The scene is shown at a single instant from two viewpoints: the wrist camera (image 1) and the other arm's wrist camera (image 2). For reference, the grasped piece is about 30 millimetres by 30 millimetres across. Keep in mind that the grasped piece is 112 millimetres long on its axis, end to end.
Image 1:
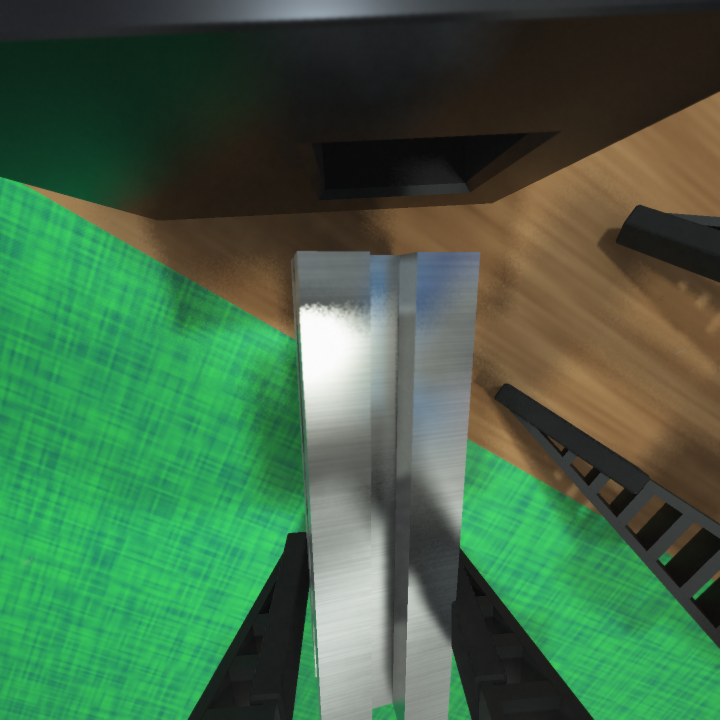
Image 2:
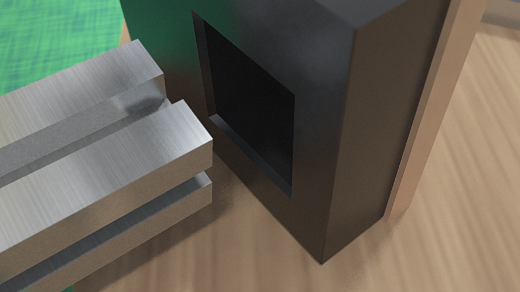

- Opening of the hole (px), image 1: [407, 175]
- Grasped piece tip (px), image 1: [370, 257]
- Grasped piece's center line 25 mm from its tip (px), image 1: [370, 377]
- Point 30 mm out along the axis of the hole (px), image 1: [409, 337]
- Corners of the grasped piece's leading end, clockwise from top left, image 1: [296, 251], [480, 252], [413, 260], [290, 260]
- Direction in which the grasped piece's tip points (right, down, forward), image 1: [-0.01, -0.97, -0.24]
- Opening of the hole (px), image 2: [243, 108]
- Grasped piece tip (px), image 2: [177, 125]
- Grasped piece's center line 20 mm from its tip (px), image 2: [96, 166]
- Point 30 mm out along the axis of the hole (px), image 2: [127, 175]
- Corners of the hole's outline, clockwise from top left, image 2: [196, 19], [288, 96], [286, 191], [211, 116]
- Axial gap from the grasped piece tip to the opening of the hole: 13.8 mm
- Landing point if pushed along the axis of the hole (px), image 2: [225, 98]
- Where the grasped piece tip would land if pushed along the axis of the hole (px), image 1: [366, 180]

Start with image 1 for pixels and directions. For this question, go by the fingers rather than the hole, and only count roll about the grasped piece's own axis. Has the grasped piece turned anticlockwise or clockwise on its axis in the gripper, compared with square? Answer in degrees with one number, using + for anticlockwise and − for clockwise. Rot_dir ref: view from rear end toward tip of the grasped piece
-11

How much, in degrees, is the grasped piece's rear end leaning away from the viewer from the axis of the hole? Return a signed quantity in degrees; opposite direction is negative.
-1

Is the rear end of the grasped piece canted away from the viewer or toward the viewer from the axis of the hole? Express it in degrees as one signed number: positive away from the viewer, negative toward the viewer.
-1

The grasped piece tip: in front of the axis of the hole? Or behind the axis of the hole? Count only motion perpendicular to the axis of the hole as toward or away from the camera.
Behind

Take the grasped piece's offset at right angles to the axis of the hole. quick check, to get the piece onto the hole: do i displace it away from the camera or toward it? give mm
toward the camera, 1.6 mm

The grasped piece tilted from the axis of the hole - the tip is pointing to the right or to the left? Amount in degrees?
2° right

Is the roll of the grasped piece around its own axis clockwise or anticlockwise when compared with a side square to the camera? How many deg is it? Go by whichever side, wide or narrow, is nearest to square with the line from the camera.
15° clockwise

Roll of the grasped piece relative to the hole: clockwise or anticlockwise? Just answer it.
Clockwise

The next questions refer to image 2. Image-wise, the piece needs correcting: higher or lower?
Lower

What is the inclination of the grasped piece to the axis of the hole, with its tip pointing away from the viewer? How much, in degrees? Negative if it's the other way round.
-1

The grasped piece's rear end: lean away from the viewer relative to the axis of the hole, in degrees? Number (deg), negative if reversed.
1
